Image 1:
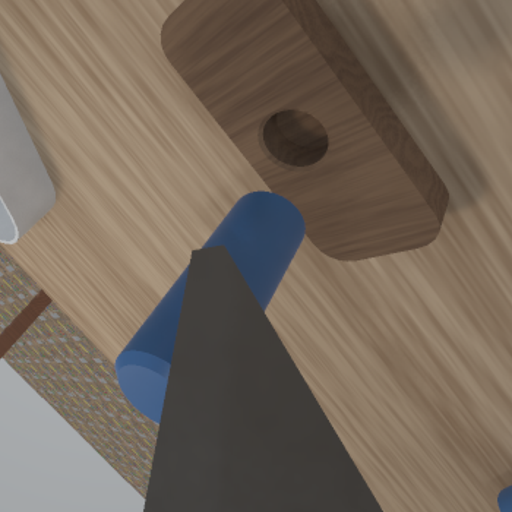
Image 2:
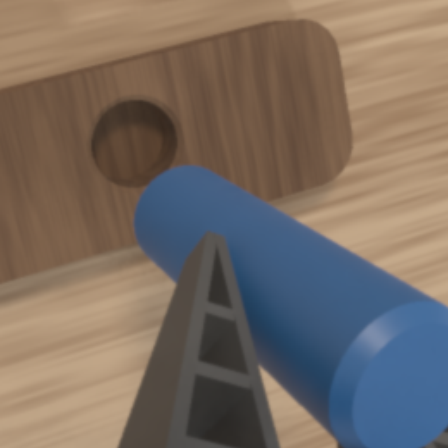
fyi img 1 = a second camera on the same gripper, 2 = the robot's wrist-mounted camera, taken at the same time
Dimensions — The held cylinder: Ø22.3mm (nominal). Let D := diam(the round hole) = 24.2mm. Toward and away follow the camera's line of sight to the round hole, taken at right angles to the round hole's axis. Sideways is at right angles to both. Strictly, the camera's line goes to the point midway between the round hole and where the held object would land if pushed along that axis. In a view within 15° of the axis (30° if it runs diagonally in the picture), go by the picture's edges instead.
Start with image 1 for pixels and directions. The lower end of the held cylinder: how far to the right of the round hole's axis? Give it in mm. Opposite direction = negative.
7.5
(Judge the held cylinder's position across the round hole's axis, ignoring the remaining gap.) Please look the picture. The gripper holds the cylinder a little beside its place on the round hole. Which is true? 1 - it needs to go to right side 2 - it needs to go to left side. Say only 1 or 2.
2
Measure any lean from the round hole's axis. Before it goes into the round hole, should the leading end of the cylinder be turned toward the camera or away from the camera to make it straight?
toward
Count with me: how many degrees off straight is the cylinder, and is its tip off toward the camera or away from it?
8 degrees, away from the camera.
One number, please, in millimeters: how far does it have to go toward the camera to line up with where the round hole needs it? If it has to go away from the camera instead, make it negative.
-4.9 mm
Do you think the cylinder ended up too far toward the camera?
Yes
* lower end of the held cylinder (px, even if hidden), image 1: (269, 220)
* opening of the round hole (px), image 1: (293, 141)
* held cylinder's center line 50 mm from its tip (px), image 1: (197, 330)
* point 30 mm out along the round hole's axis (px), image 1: (260, 189)
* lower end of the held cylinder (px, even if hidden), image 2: (179, 213)
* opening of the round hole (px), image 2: (136, 144)
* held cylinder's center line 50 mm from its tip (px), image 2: (316, 317)
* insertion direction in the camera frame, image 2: [-0.25, -0.17, 0.95]
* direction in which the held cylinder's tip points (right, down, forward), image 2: [-0.35, -0.26, 0.90]
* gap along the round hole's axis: 44.6 mm
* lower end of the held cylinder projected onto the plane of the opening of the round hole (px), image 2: (127, 176)
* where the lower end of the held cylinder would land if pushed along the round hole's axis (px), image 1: (318, 142)
